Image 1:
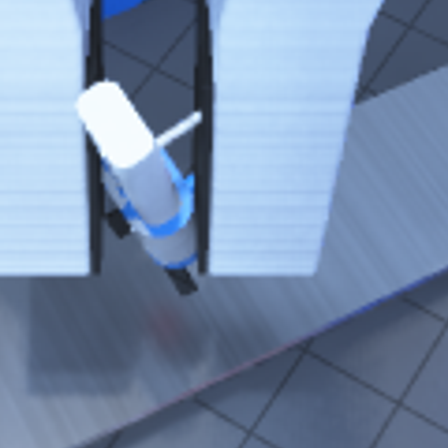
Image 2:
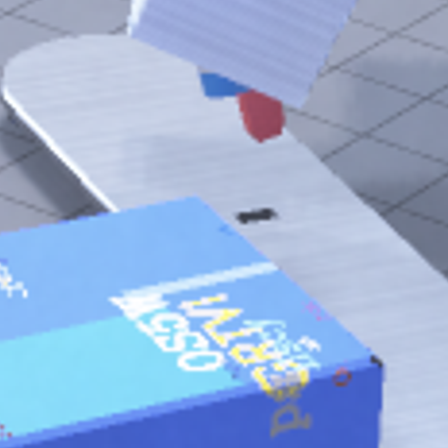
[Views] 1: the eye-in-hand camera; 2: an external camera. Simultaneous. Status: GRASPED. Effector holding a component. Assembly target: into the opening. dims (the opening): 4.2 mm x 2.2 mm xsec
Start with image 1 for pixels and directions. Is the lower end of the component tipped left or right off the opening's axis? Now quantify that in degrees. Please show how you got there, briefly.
Lower end at (171, 235)
30 mm back along its center line: (128, 151)
If it were straight, that would be at (177, 57)
The difference has a component of 44.2 px left
At about 11.85 px/mm, that's 44.2 / 11.85 = 3.7 mm
Its tail end leans asin(3.7 / 30) = 7° that way, so its lower end points right
Answer: 7 degrees right
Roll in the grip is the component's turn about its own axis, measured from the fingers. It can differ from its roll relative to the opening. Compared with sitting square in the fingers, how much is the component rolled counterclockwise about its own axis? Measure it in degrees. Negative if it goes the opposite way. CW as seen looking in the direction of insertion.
32
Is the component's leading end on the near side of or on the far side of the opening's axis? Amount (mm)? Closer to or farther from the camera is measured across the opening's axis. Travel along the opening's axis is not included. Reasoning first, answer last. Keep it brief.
Image 1: lower end at (171, 235), opening at (181, 278)
Image 2: lower end at (268, 137), opening at (256, 215)
Let g be the gap along the axis, d the offset away from image 1's camera, and s the offset to the right in image 1
s ≈ -1.2 mm
In image 1 it looks 4.5 mm out along the axis: 0.48 g + 0.88 d + 0.01 s = 4.5
In image 2 it looks 7.7 mm out along the axis: 0.89 g - 0.03 d - 0.45 s = 7.7
Solving: g = 8.1 mm, d = 0.7 mm
Answer: 0.7 mm to the far side
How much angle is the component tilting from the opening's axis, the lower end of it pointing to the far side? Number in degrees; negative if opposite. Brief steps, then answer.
If it were straight, the component would be seen about 31° from end-on
It's seen about 15° from end-on
Its tail end leans 31 - 15 = 16° to the near side, so its lower end points to the far side
Answer: 16
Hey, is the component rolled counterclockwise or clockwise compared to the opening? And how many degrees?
4 degrees counterclockwise
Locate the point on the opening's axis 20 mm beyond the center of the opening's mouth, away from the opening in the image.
(186, 180)
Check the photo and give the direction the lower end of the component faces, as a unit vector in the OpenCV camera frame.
[0.14, 0.19, 0.97]
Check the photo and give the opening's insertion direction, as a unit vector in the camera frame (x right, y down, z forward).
[0.00, 0.47, 0.89]
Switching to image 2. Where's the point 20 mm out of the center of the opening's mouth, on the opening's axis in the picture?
(265, 30)
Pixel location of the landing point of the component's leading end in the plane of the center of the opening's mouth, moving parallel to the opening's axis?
(265, 210)
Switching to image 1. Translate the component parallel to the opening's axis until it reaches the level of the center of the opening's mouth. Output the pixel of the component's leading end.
(170, 272)
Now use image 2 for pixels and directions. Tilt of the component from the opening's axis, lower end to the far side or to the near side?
Near side
